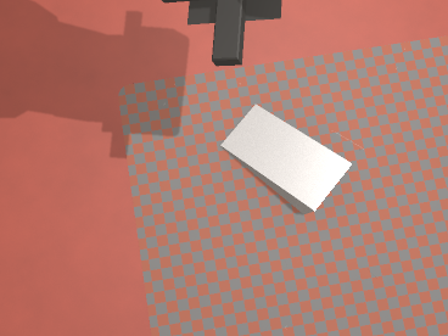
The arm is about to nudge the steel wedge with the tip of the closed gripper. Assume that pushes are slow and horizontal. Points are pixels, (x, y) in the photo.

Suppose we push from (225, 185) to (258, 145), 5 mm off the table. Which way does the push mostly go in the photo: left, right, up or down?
up

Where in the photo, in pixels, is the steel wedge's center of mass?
(293, 165)

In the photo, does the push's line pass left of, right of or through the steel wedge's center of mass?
Left of it

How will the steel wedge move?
It slides, and turns clockwise by about 25° (seen from above).
